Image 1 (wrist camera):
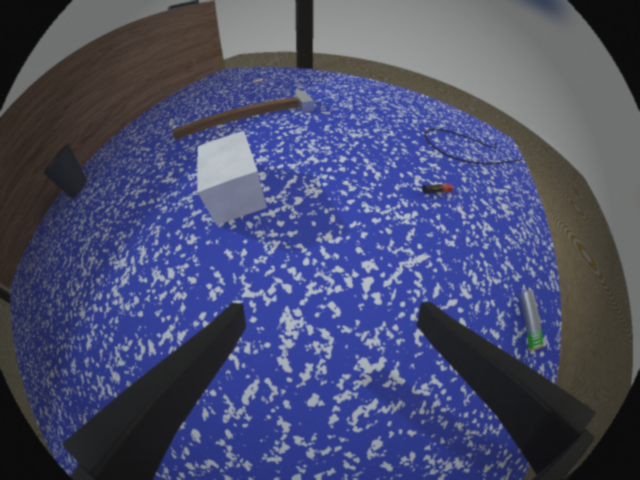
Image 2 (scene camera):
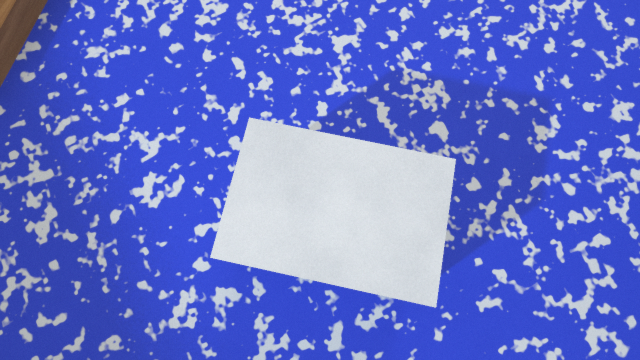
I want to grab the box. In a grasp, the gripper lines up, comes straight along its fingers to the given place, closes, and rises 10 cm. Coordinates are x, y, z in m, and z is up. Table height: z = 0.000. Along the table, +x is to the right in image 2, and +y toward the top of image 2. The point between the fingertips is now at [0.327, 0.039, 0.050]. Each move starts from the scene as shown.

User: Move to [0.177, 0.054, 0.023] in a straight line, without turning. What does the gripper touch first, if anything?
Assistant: The box

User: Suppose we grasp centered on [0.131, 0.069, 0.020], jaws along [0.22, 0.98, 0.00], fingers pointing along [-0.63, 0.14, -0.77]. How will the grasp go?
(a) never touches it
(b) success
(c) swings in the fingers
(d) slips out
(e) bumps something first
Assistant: e

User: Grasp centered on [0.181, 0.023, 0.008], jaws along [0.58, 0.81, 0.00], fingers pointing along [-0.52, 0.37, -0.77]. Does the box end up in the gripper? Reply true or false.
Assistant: false
